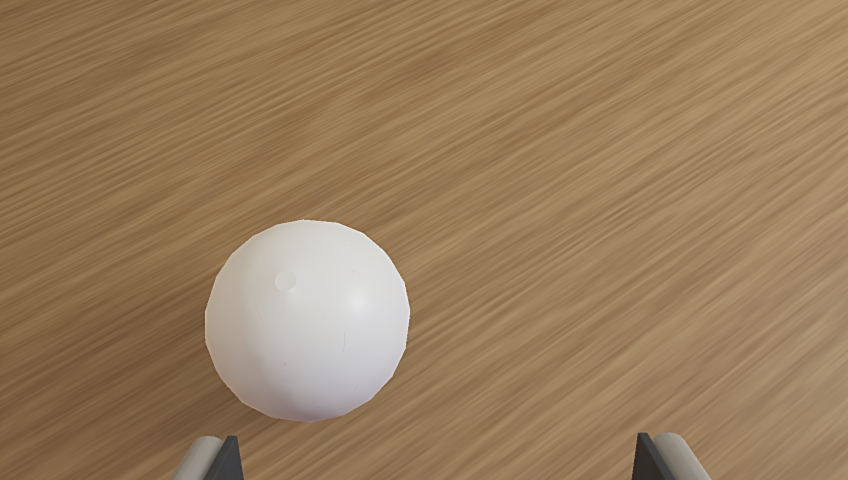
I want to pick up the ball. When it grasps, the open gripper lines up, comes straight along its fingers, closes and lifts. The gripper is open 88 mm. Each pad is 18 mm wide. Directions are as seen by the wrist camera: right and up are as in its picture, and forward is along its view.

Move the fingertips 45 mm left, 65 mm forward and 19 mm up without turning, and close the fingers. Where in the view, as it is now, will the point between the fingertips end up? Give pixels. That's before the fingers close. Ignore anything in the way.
(304, 331)

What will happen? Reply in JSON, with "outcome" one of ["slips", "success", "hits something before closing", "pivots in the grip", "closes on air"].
{"outcome": "success"}
